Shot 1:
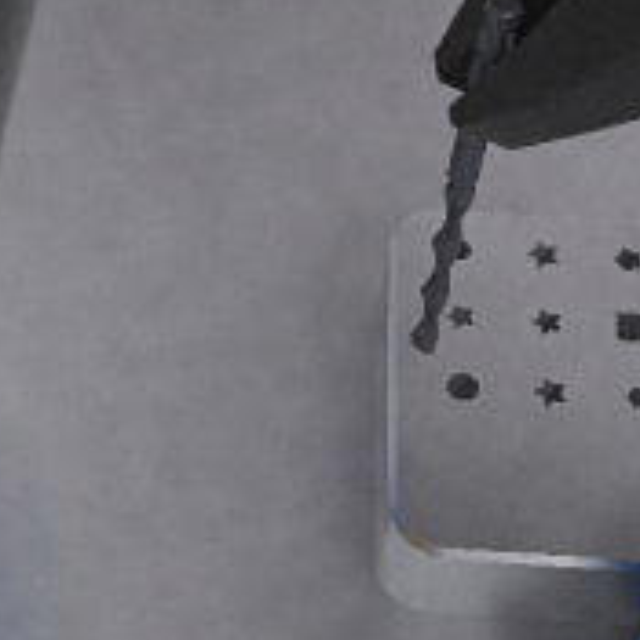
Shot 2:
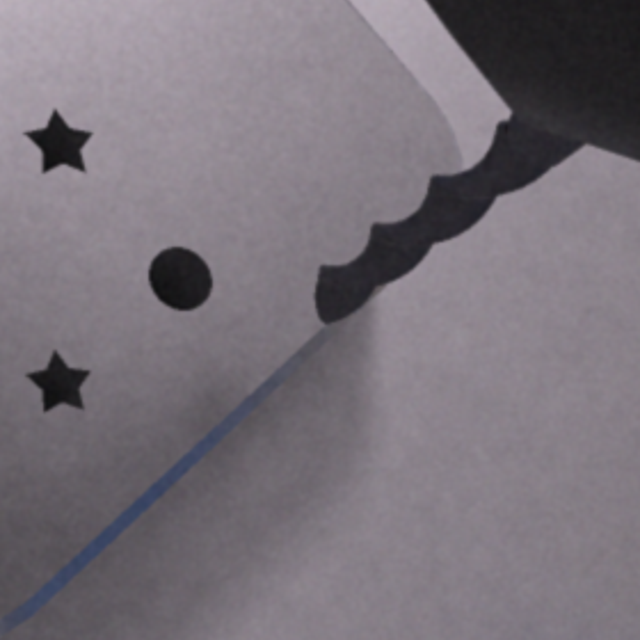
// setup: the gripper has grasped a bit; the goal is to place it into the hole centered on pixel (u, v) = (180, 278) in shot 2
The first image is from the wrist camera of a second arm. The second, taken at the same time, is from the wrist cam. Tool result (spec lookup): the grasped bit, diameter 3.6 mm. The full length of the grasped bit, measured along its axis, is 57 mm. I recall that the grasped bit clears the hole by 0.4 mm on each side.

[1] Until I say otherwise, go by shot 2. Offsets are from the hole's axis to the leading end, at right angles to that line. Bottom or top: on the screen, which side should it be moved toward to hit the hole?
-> top
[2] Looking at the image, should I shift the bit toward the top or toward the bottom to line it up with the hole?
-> Shift it toward the top of the image.
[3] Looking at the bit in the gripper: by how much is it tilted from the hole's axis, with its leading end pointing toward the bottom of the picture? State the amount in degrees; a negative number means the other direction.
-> -2
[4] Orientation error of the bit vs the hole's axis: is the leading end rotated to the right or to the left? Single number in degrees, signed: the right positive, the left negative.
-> 2
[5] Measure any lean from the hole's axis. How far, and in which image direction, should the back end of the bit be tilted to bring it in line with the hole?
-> 2° to the right
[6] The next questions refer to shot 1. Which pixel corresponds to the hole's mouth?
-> (462, 386)
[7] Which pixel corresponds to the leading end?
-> (421, 345)
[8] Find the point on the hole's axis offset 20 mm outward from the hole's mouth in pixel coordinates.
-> (488, 299)
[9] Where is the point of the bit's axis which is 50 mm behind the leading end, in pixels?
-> (491, 54)
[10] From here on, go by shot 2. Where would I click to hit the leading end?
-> (326, 297)
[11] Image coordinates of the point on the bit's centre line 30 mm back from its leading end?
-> (524, 145)
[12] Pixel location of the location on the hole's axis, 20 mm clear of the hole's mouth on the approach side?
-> (289, 177)
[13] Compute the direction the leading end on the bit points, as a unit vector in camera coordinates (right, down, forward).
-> [-0.42, 0.18, 0.89]
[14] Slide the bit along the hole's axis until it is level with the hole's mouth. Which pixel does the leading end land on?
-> (264, 344)
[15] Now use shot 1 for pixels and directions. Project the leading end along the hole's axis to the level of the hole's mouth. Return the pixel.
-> (410, 392)
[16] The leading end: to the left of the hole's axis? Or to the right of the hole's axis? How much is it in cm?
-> Left, 0.65 cm
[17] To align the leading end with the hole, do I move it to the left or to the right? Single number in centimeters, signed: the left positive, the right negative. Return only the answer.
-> -0.65
